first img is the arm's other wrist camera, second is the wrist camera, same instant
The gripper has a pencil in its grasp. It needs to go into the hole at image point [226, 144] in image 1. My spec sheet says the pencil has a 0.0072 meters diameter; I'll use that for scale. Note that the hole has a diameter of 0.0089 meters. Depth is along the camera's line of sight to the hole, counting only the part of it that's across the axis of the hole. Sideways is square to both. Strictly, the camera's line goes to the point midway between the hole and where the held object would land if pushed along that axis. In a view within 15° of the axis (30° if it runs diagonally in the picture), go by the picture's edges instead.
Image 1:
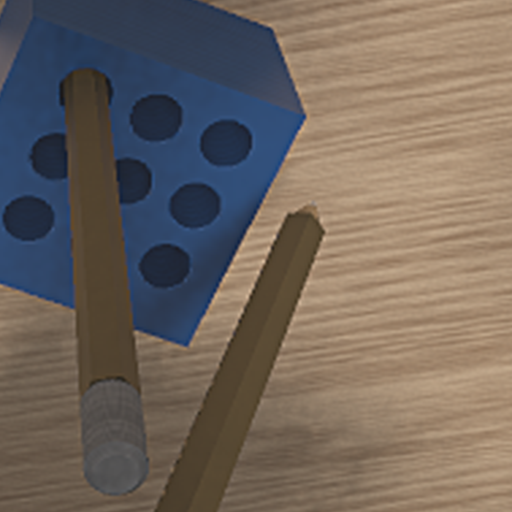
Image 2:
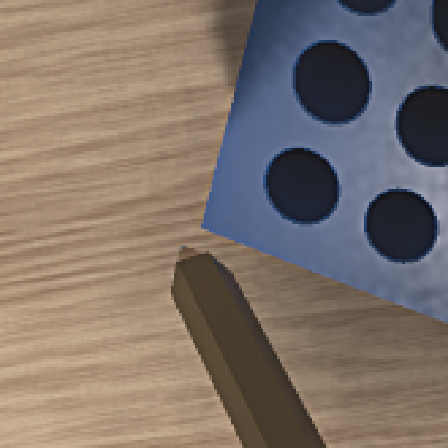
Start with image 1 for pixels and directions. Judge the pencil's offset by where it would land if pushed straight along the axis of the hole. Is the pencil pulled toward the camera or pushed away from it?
pushed
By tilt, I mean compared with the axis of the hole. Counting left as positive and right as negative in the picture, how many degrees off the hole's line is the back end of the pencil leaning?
19°
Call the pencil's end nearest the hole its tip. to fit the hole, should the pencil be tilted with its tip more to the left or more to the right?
left
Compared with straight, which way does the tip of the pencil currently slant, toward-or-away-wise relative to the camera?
Away from the camera
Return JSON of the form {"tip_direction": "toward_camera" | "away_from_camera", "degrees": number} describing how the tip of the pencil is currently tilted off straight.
{"tip_direction": "away_from_camera", "degrees": 8}
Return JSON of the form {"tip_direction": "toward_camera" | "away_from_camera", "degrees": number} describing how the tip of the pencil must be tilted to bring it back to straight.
{"tip_direction": "toward_camera", "degrees": 8}
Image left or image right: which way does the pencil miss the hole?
Image right
